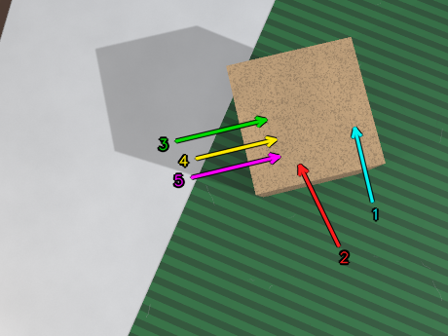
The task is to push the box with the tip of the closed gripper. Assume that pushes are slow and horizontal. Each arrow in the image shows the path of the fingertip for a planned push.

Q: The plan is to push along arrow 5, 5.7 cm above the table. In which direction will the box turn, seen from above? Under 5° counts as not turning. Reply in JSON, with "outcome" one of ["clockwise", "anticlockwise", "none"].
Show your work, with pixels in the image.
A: The push goes from (192, 177) to (278, 156).
In the image, it goes mostly right.
The center of mass is at (301, 127).
The push's line passes below the center of mass.
Pushing right, below the center of mass, turns it counterclockwise.
Answer: {"outcome": "anticlockwise"}
